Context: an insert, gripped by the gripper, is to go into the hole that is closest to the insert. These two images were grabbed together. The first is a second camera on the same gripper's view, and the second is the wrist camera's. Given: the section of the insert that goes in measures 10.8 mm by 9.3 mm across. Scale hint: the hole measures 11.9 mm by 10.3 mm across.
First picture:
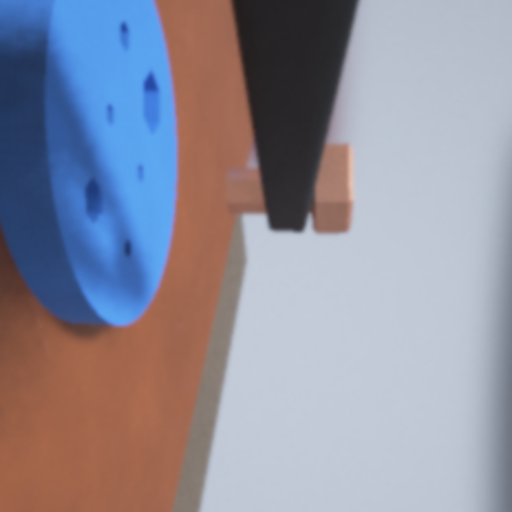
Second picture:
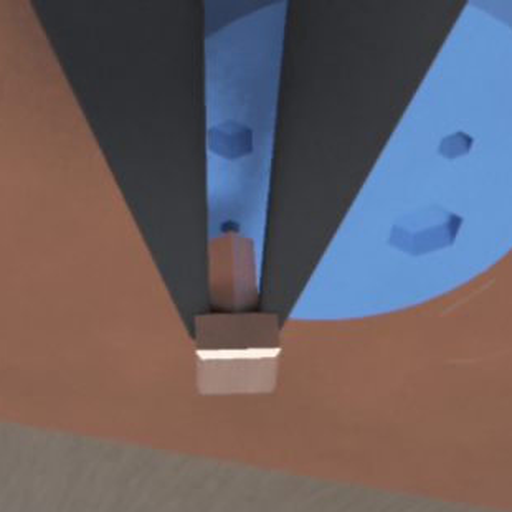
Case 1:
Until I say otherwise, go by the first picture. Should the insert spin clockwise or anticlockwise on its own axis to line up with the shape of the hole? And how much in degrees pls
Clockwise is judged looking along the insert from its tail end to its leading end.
0.8° anticlockwise
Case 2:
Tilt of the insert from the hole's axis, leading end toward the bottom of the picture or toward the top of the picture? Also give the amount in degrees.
3.3° down
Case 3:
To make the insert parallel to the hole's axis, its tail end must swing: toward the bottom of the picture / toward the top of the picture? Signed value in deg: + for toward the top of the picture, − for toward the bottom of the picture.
-3.3
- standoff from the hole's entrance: 35.2 mm
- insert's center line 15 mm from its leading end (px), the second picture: (233, 312)
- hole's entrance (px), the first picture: (94, 200)
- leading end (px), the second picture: (230, 249)
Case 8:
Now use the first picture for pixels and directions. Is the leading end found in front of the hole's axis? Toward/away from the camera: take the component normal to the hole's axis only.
yes
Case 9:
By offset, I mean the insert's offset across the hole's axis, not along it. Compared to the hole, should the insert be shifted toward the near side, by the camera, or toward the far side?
Toward the far side, 5.1 mm.
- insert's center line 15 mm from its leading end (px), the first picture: (291, 190)
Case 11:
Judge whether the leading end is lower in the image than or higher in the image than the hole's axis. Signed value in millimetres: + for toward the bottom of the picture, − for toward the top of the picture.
-3.5
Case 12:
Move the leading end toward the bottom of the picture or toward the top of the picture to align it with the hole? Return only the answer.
down
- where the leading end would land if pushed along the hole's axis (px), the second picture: (233, 118)
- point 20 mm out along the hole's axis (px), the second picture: (228, 211)
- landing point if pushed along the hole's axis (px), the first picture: (85, 185)
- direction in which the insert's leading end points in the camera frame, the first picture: [-1.00, 0.00, 0.05]
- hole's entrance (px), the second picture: (230, 141)
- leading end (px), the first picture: (228, 191)
